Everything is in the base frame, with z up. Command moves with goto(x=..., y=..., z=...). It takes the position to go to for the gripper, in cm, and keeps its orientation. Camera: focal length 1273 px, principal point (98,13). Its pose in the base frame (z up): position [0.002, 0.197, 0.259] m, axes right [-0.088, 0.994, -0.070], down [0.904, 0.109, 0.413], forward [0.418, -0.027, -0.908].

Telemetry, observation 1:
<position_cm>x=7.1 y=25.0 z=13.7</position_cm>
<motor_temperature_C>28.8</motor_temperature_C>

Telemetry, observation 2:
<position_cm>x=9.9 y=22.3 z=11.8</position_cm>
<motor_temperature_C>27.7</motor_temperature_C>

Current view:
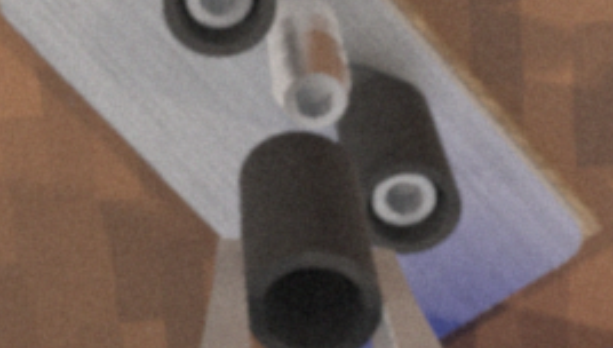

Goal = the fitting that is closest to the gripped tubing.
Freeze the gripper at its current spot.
goto(x=9.9, y=22.3, z=11.8)
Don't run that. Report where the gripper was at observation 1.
x=7.1 y=25.0 z=13.7
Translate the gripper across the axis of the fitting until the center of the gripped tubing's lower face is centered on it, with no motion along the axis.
goto(x=9.5, y=22.6, z=11.8)
